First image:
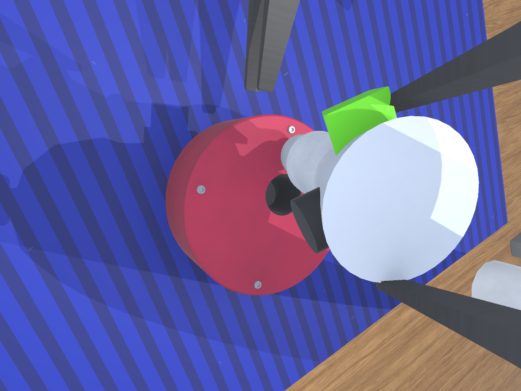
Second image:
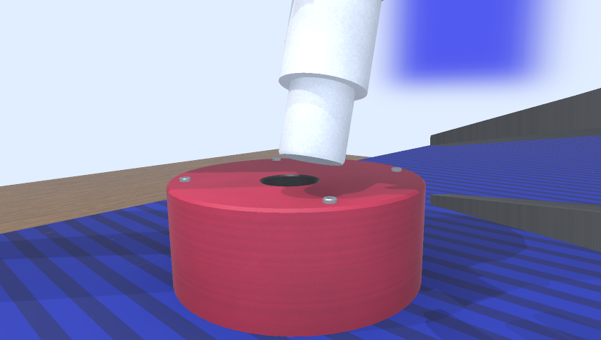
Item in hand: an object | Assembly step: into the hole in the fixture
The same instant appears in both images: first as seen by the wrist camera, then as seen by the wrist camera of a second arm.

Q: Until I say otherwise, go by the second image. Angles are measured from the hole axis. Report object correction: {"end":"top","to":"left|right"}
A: {"end":"top","to":"left"}
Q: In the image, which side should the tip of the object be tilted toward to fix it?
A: Right
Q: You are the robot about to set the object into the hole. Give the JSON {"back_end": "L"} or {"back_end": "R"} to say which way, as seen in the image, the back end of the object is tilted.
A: {"back_end": "R"}
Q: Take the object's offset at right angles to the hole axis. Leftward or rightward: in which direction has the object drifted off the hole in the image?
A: Rightward
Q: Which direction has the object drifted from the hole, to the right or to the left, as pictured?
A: It has drifted to the right.
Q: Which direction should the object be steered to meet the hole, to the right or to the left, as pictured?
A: It should be steered to the left.
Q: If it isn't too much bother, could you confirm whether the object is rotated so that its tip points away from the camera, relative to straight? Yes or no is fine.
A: No
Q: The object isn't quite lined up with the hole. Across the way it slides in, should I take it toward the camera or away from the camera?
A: away
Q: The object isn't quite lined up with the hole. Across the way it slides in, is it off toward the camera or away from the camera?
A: toward
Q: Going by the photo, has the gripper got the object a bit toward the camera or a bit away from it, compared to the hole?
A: A bit toward the camera, 24.8 mm.
